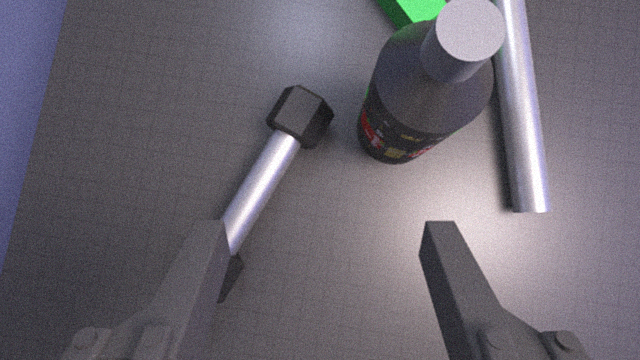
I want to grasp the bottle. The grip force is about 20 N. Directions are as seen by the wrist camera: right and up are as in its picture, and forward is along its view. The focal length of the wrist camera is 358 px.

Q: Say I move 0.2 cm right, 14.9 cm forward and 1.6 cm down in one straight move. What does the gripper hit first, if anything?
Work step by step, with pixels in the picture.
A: Path of the gripper's tip: (324, 238) to (324, 227)
Height above the table: 17.7 cm to 2.8 cm
Nothing is in the way.
Answer: Nothing

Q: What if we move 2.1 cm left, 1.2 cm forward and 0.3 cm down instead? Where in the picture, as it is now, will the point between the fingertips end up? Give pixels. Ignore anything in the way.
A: (266, 241)

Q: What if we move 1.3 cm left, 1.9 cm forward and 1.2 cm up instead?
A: (289, 199)

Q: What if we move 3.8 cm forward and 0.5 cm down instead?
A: (323, 235)
